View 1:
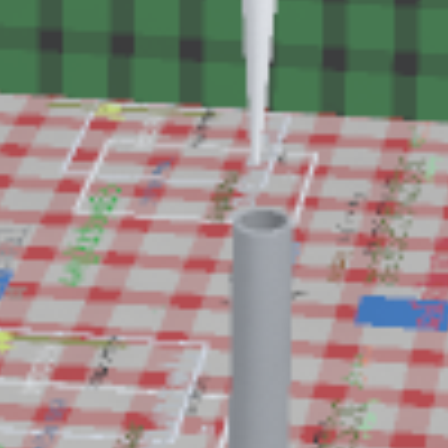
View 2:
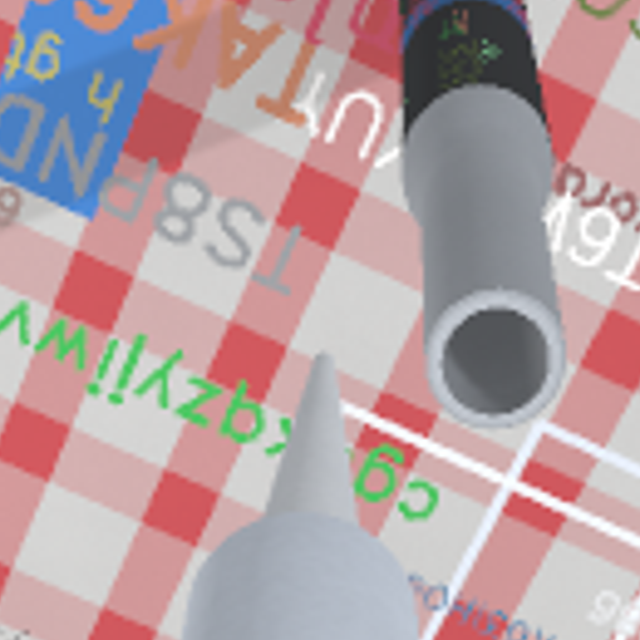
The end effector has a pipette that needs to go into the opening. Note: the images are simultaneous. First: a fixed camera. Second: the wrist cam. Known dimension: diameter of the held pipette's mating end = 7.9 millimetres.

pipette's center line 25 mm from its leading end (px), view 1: [258, 26]
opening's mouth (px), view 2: [495, 362]
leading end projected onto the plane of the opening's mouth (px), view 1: [253, 254]
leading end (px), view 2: [323, 363]
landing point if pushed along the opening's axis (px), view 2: [329, 290]
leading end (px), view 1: [255, 161]
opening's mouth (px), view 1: [263, 220]

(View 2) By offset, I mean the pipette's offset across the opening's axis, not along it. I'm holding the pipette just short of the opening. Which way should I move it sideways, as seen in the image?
Right.

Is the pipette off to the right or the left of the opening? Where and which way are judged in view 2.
It's off to the left.

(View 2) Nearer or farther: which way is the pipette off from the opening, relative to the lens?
Nearer

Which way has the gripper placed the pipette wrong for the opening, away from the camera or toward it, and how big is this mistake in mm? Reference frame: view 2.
Toward the camera, 6 mm.
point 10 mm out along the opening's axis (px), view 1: [264, 168]
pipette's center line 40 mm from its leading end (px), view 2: [305, 580]

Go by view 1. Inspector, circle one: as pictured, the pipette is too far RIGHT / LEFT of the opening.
Left

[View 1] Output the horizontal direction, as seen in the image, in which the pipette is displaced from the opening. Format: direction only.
left
